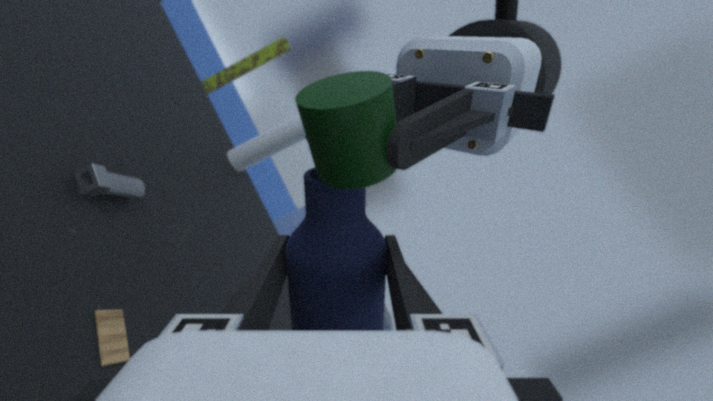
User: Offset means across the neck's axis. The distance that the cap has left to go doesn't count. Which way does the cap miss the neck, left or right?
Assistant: right

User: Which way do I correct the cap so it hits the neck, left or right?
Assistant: left

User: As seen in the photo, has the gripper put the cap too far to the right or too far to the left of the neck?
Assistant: It has put it too far to the right.

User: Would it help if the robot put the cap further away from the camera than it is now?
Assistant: Yes

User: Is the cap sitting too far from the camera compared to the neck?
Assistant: No

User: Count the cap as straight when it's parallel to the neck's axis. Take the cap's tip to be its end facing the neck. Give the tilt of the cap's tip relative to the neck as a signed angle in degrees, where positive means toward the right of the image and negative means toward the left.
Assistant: +10.6°

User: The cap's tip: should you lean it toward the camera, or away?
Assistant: toward

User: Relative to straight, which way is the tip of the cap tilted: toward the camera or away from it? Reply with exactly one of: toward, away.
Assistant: away
